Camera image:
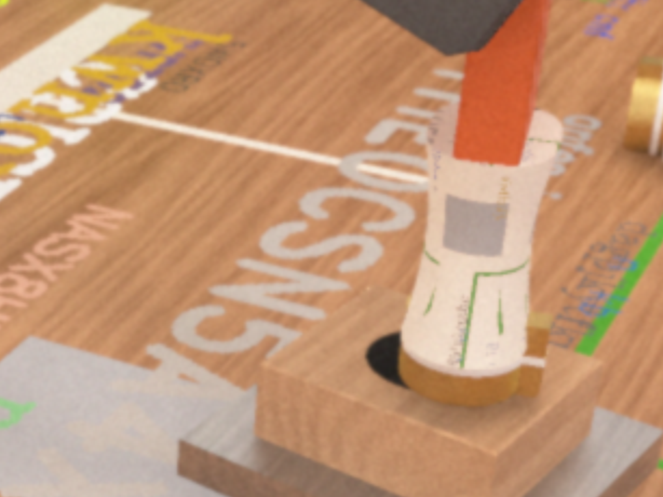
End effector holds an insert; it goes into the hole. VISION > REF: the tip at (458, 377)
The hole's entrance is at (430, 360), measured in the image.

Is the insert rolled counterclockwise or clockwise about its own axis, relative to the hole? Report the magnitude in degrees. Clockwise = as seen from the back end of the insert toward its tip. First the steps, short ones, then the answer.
Across its tip, its midline runs from (392, 366) to (526, 389)
Matched to the hole, that would run from (400, 356) to (519, 399)
So it's rolled about 21° counterclockwise
Answer: counterclockwise, 21 degrees

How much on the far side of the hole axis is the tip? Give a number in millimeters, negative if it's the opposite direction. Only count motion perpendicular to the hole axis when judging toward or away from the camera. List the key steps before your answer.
Tip at (458, 377), hole at (430, 360)
Gap along the axis ≈ 2.4 mm
Pushed straight in, it lands at (456, 392)
Its miss has a component of 28.1 px to the near side
Scale that way ≈ 3.64 px/mm
Offset = 28.1 / 3.64 = 7.7 mm
Answer: -7.7

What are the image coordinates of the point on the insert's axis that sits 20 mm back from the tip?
(478, 244)

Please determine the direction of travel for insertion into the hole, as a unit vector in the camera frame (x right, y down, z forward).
[0.03, 0.87, 0.49]

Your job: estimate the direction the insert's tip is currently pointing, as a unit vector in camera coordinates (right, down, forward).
[0.02, 0.87, 0.49]
